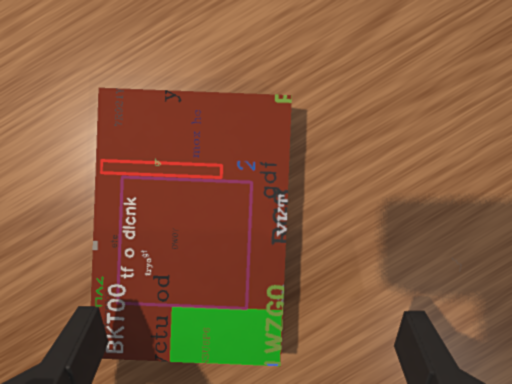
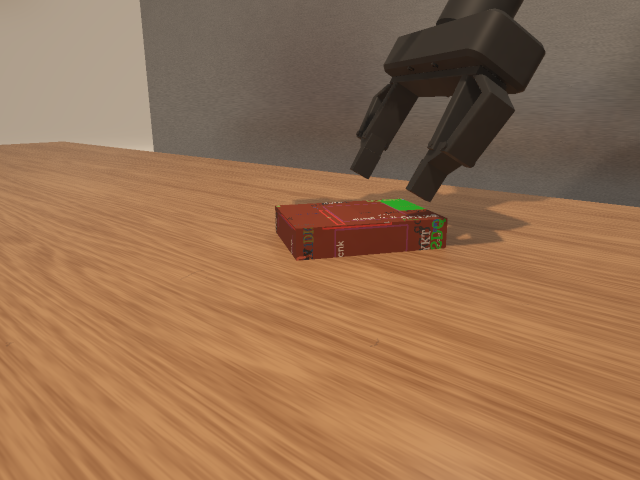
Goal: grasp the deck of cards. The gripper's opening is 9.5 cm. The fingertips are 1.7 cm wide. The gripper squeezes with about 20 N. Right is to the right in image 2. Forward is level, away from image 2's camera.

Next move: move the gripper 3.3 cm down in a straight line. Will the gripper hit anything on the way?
Yes.
